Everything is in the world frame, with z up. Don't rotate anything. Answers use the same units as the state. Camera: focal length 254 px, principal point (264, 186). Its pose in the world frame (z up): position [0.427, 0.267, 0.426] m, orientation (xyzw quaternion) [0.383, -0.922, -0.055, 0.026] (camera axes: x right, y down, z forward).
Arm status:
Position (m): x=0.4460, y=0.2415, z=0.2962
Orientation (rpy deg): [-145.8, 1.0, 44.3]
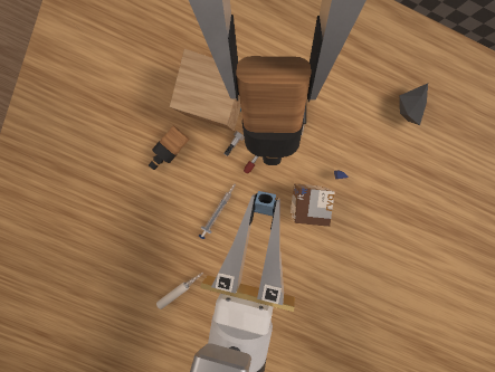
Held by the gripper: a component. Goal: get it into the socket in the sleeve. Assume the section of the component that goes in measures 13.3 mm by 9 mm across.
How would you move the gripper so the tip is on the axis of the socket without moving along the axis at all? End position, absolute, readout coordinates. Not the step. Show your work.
Now at x=0.4460, y=0.2415, z=0.2962
Move by x=0.0045, y=0.0027, z=-0.0009
x: 0.4460 + 0.0045 = 0.4505
y: 0.2415 + 0.0027 = 0.2442
z: 0.2962 - 0.0009 = 0.2953
So: x=0.4505, y=0.2442, z=0.2953
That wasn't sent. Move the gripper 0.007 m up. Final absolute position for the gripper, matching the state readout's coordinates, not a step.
x=0.4460, y=0.2415, z=0.3032
